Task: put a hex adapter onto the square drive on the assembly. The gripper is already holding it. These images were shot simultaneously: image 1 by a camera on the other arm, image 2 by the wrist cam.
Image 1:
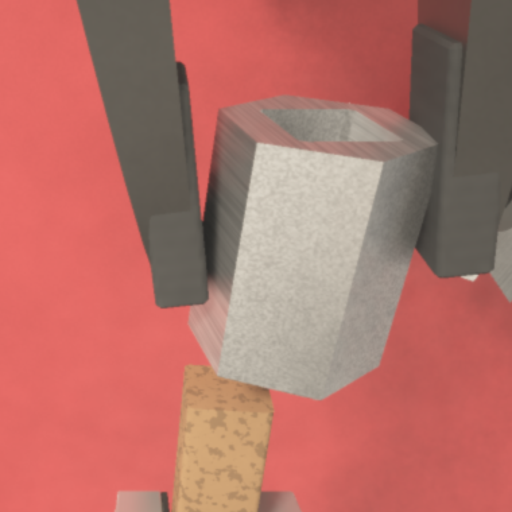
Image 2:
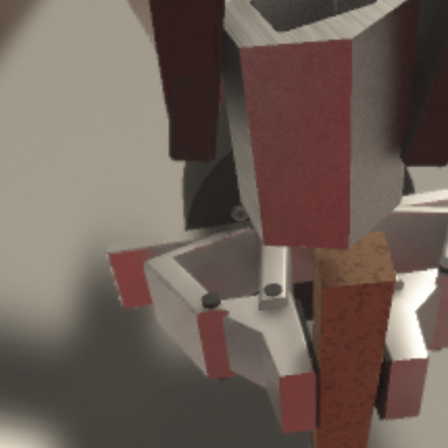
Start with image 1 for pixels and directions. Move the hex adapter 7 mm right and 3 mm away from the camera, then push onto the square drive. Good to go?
No. That move goes the wrong way. Swing the hex adapter's back end 2.6 degrees left and 2.4 degrees away from the camera, pivoting on its leading end. Twist it 14.7 degrees clockwise, as seen from its back end. Move the hex adapter 7 mm left and 3 mm away from the camera. Then guide it straight on.
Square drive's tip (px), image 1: [227, 387]
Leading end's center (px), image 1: [279, 345]
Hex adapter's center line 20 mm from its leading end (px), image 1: [308, 215]
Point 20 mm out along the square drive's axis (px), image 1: [242, 267]
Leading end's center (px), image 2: [317, 203]
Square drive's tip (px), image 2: [353, 258]
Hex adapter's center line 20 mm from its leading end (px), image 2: [313, 89]
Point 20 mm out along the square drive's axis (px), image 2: [361, 162]
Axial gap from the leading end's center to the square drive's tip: 10 mm
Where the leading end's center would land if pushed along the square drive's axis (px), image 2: [316, 246]
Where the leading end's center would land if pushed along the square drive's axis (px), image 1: [270, 404]
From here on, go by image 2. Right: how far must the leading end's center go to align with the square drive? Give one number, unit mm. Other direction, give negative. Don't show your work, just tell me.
7
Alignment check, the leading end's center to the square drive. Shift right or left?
Right
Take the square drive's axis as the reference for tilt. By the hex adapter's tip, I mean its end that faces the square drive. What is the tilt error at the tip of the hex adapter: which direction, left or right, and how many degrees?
Right, 2.6°
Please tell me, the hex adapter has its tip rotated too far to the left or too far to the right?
Too far to the right.
